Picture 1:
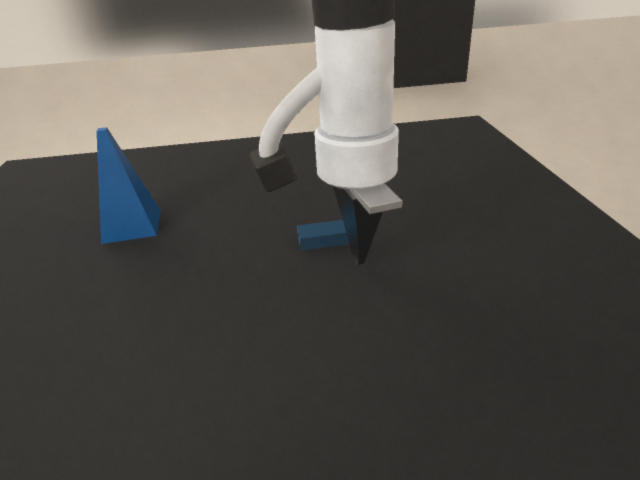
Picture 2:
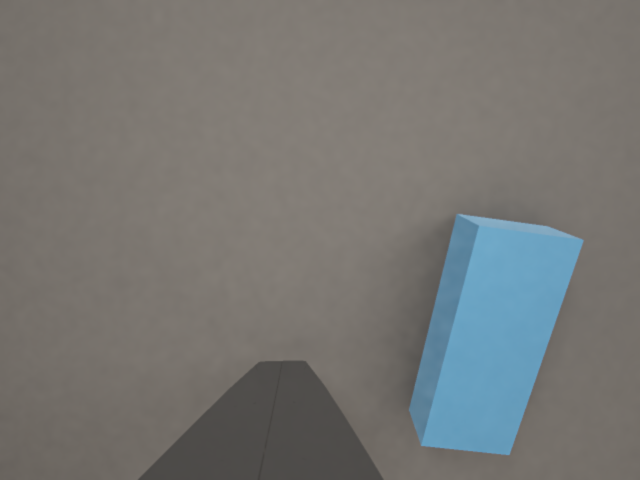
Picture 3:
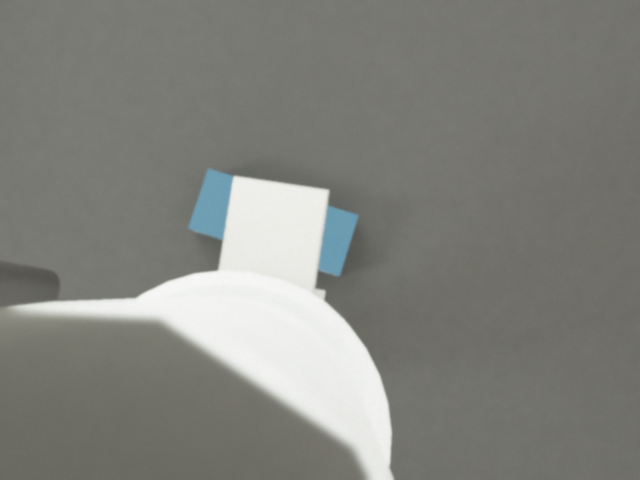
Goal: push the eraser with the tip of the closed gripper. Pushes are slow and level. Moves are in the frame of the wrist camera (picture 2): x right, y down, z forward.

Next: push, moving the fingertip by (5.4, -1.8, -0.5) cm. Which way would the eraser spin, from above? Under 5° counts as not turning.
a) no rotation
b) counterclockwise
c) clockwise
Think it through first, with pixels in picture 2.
The push goes from (283, 368) to (493, 302).
In picture 2, it goes mostly right.
The center of mass is at (483, 337).
The push's line passes above the center of mass.
Pushing right, above the center of mass, turns it clockwise.
Answer: c
